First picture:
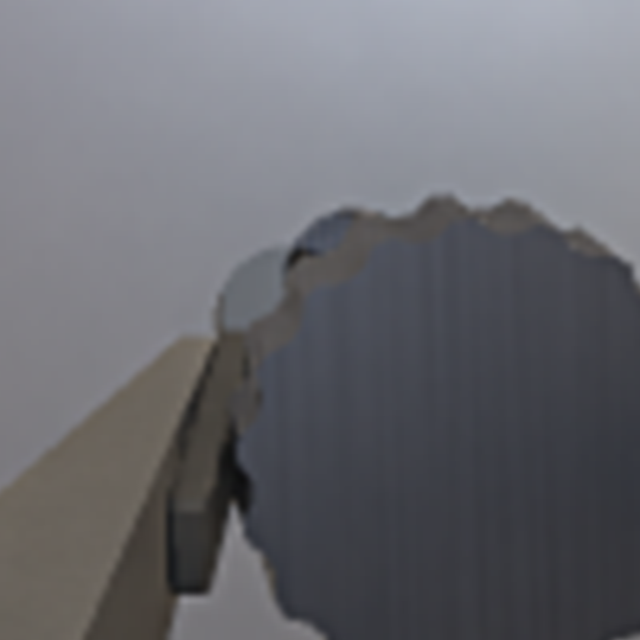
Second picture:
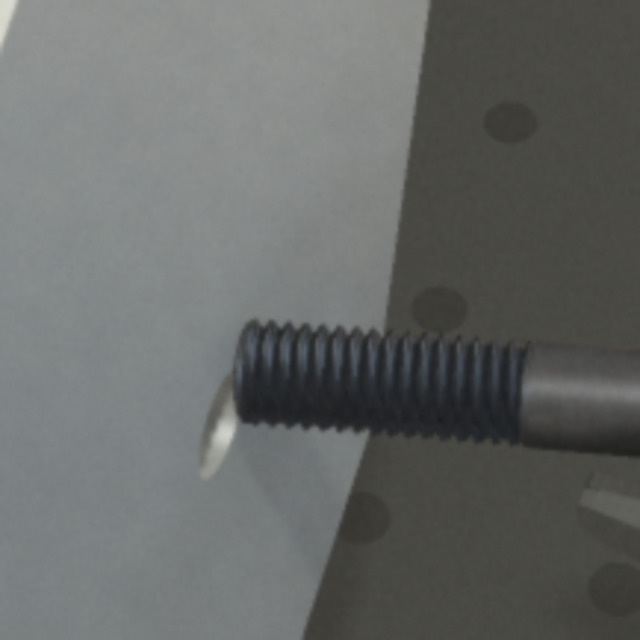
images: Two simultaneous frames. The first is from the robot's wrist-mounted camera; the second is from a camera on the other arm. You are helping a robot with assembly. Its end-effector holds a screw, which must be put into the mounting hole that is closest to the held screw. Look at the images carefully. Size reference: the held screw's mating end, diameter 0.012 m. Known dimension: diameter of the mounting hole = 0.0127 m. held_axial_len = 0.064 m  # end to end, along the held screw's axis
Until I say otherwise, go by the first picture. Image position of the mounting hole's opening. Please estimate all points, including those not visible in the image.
[292, 321]
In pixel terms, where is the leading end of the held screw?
[353, 278]
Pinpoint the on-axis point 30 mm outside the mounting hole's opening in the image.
[262, 446]
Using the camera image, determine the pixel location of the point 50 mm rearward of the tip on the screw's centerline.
[446, 411]
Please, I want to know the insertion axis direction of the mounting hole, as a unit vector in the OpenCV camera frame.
[-0.01, -0.14, 0.99]
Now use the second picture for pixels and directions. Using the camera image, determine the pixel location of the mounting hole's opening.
[220, 424]
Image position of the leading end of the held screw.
[246, 371]
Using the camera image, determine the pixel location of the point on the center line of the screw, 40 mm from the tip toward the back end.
[606, 400]
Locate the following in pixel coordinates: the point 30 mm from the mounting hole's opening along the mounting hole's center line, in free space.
[477, 502]
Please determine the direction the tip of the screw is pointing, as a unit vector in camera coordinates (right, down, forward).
[-0.97, -0.08, 0.22]
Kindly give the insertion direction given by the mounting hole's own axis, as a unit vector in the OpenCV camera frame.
[-0.93, -0.28, 0.22]
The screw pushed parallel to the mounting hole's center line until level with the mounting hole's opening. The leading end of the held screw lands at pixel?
[235, 368]
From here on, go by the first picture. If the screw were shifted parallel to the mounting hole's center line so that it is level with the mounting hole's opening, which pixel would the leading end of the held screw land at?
[354, 274]
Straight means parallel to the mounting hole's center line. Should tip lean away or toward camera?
toward
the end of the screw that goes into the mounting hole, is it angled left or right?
left
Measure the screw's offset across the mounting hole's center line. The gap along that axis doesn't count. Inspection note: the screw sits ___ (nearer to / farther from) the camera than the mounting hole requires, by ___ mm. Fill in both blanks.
Nearer to, 4.9 mm
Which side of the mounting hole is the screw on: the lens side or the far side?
the lens side
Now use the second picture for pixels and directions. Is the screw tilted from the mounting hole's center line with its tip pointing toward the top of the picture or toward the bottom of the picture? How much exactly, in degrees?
Down, 12°
